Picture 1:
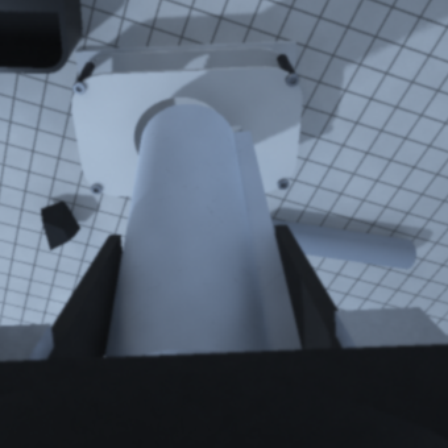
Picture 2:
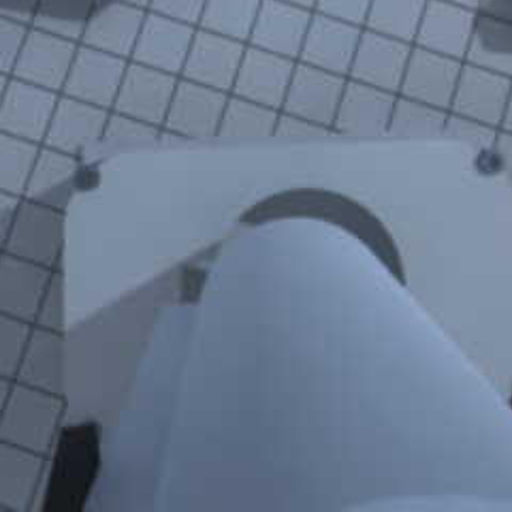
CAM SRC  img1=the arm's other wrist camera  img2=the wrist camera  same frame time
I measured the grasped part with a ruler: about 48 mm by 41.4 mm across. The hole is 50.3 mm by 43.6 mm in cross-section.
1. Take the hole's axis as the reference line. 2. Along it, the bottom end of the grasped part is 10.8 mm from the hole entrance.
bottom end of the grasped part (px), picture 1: (187, 145)
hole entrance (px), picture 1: (180, 140)
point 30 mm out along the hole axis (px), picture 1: (179, 176)
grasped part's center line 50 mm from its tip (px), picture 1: (188, 217)
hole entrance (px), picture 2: (308, 287)
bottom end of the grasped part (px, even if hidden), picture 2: (296, 318)
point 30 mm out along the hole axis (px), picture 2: (322, 325)
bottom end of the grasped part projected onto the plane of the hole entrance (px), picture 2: (293, 305)
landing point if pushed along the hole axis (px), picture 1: (187, 133)

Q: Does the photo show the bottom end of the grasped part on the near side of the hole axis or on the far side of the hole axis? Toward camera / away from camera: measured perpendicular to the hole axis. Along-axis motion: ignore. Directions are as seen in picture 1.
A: near side

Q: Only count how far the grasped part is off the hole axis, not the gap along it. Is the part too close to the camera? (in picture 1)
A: Yes.

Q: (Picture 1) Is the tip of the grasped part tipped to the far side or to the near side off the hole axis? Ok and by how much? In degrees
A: 0 deg

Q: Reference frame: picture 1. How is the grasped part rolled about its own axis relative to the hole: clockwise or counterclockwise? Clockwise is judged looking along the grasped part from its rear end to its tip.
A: counterclockwise

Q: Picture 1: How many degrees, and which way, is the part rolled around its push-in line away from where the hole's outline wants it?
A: 3° counterclockwise.

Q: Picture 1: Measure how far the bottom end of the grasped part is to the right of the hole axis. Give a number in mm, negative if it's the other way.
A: +3.3

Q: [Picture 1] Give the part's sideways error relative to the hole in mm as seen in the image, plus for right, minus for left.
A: +3.3 mm

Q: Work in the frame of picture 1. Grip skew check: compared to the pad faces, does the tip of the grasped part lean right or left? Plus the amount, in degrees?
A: 0 deg
